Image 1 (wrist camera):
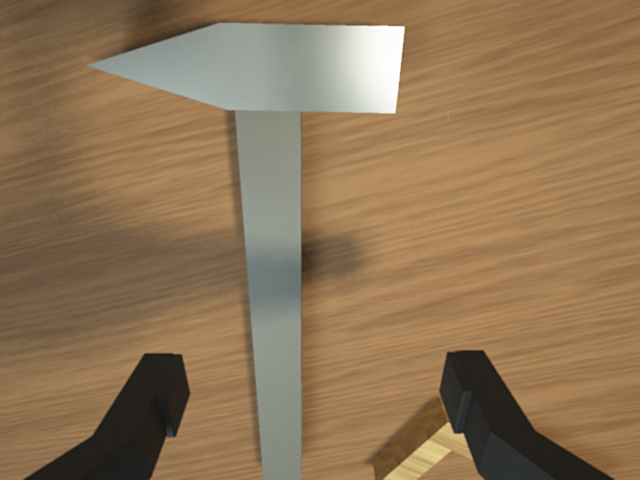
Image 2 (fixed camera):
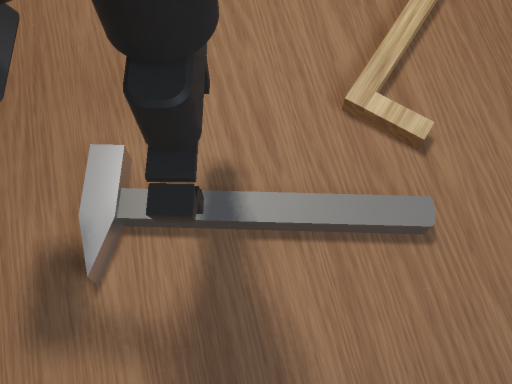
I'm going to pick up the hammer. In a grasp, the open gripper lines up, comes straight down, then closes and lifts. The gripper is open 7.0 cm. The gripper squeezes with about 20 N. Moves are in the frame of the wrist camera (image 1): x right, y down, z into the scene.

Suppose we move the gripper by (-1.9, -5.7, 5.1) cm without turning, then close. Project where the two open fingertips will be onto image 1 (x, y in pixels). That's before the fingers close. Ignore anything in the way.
(182, 188) and (356, 188)

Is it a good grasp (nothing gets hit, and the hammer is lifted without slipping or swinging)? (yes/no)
yes
